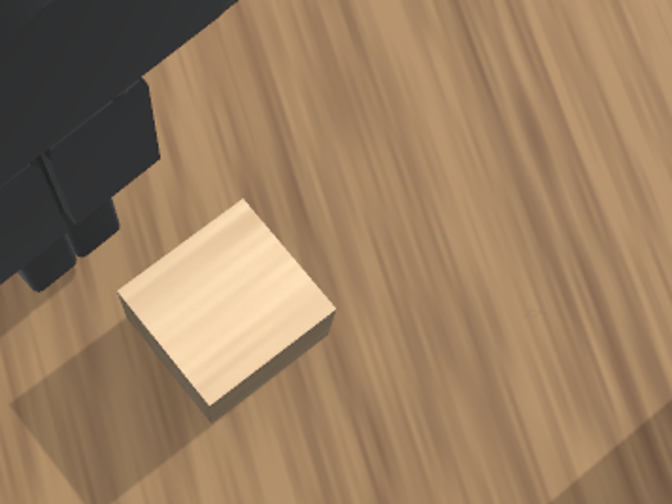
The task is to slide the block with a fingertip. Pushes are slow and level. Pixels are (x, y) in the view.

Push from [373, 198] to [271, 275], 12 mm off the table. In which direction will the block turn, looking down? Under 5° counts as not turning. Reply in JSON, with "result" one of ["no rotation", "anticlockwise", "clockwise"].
{"result": "no rotation"}
